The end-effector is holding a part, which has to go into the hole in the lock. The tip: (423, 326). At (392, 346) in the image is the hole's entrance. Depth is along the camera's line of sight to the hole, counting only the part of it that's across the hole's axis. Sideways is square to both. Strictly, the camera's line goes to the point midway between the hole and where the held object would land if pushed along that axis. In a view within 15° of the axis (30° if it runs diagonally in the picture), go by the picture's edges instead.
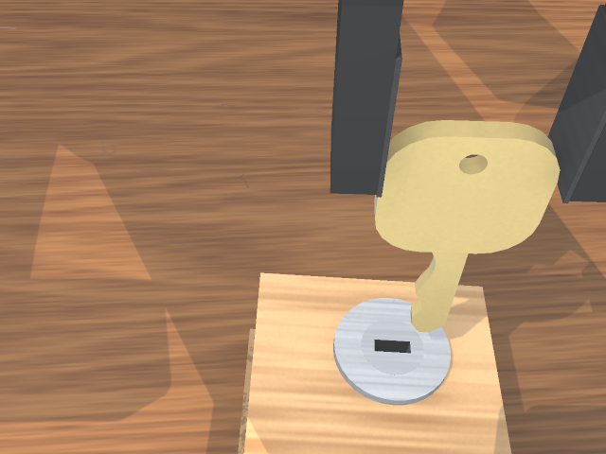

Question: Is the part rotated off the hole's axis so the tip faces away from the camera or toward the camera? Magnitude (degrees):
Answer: 1 degree away

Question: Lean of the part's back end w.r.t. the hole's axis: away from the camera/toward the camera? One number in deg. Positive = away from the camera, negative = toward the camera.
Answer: -1

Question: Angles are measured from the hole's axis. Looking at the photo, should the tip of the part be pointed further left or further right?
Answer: It should be pointed further left.

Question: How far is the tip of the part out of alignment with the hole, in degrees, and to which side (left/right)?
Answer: 2 degrees, right

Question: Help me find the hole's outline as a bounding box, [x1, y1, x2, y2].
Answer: [374, 339, 410, 353]

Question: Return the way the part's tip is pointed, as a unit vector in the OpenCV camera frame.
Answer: [-0.01, 0.64, 0.77]

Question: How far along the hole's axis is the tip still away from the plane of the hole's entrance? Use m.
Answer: 0.009 m

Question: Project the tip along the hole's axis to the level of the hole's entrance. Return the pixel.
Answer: (414, 350)

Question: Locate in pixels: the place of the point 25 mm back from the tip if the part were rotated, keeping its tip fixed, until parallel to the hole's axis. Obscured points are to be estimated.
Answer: (452, 249)

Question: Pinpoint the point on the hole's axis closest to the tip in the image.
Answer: (399, 323)

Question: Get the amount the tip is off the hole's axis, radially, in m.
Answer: 0.005
